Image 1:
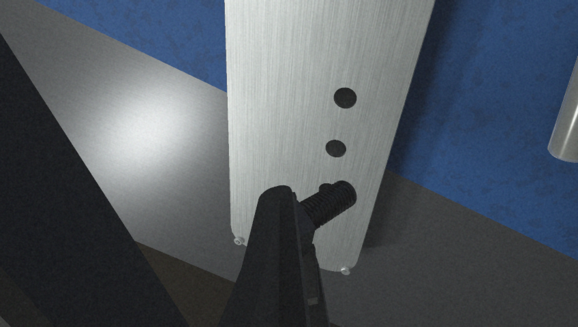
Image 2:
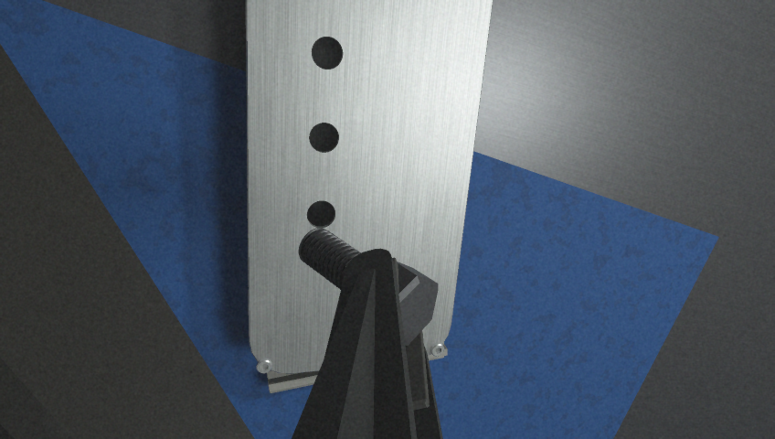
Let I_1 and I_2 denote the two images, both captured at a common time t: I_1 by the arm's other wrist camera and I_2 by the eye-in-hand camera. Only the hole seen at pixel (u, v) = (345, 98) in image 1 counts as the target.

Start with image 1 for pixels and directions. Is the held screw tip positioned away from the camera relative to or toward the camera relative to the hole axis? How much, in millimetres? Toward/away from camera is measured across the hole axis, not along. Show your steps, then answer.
Image 1: tip at (345, 193), hole at (345, 98)
Image 2: tip at (314, 244), hole at (321, 214)
Let g be the gap along the axis, d the offset away from image 1's camera, and s the offset to the right in image 1
s ≈ 10.2 mm
In image 1 it looks 30.1 mm out along the axis: 0.45 g + 0.89 d - 0.06 s = 30.1
In image 2 it looks 6.1 mm out along the axis: 0.34 g - 0.82 d - 0.46 s = 6.1
Solving: g = 51.8 mm, d = 8.3 mm
=> Away, 8.3 mm
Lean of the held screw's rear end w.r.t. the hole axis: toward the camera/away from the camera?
Toward
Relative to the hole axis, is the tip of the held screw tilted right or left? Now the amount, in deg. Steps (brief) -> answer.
Tip at (345, 193)
20 mm back along its center line: (306, 216)
If it were straight, that would be at (335, 236)
The difference has a component of 32.8 px left
At about 3.36 px/mm, that's 32.8 / 3.36 = 9.8 mm
Its rear end leans asin(9.8 / 20) = 29° that way, so its tip points right
=> Right, 29°
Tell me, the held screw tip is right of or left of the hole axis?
Right
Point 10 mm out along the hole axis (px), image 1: (341, 108)
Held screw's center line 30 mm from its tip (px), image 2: (398, 304)
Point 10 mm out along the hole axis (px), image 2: (325, 223)
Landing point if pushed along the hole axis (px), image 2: (294, 190)
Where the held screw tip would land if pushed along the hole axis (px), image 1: (362, 120)
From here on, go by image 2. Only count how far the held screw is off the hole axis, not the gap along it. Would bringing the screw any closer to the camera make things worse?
Yes
